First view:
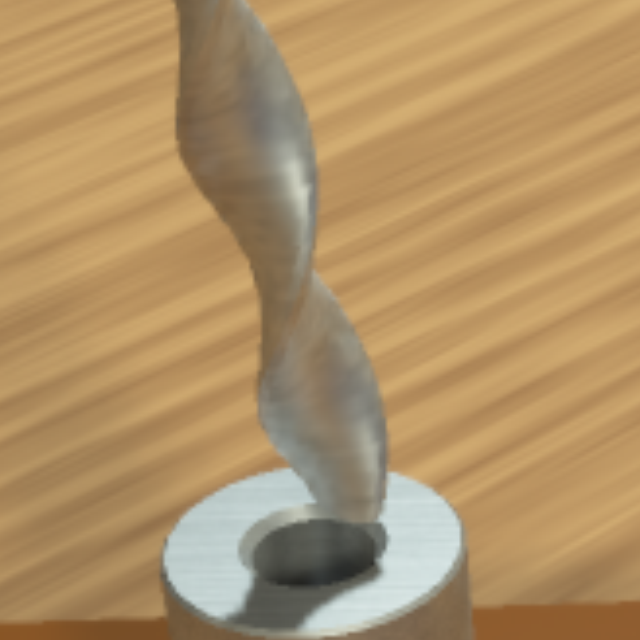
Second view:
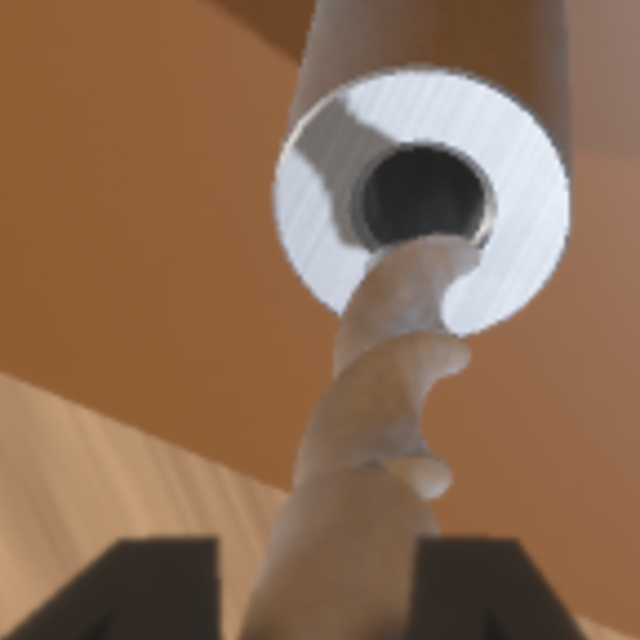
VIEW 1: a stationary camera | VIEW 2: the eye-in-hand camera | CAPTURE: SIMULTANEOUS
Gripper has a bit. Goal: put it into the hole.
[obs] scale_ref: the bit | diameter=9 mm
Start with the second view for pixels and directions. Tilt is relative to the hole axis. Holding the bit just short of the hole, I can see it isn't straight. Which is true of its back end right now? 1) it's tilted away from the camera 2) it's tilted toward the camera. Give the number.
2
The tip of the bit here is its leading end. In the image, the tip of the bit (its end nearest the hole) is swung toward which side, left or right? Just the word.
right
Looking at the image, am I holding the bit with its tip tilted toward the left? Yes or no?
No
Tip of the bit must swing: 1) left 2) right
1
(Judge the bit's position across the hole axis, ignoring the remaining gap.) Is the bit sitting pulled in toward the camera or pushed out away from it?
Pushed out away from the camera, 3 mm.
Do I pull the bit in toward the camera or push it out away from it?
Pull it in toward the camera, 3 mm.
